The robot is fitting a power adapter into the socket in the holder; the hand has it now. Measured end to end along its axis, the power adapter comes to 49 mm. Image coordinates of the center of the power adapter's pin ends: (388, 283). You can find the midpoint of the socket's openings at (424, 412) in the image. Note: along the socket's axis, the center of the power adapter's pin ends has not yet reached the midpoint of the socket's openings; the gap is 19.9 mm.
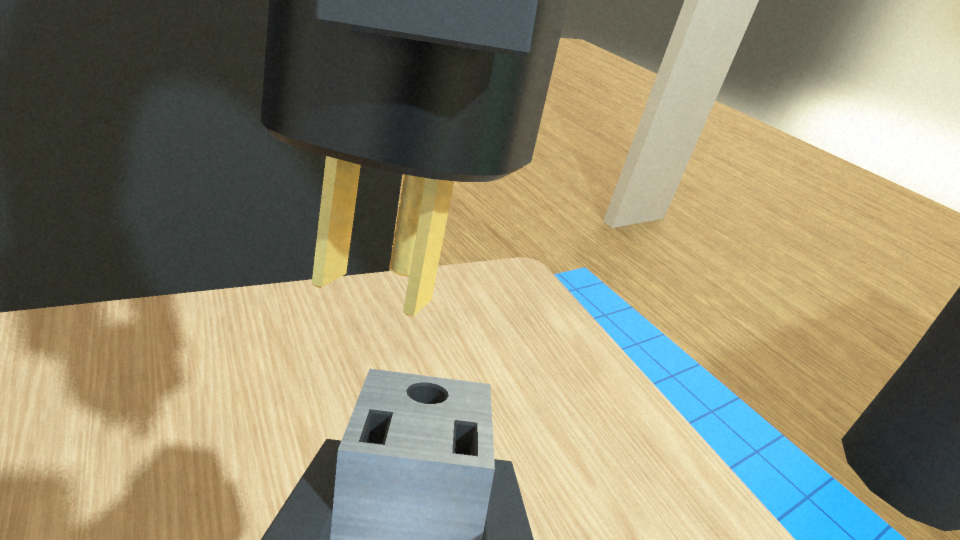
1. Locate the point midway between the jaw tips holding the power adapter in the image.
(441, 56)

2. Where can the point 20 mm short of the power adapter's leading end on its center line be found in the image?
(412, 139)

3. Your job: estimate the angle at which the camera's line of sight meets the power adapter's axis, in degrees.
68.0

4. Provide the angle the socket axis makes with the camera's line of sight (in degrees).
58.5

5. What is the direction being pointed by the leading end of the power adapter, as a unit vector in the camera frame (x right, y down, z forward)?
[-0.20, 0.92, 0.32]

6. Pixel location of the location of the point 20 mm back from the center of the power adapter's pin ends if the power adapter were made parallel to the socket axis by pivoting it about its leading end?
(404, 137)

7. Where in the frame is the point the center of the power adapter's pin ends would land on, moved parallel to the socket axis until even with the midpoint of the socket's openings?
(375, 408)

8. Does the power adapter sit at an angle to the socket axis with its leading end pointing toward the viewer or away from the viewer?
Away

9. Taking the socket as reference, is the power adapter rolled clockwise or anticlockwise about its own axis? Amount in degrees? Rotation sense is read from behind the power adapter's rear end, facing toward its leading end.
15.8 degrees clockwise

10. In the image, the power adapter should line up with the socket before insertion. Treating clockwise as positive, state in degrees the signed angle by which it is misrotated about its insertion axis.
+15.8°
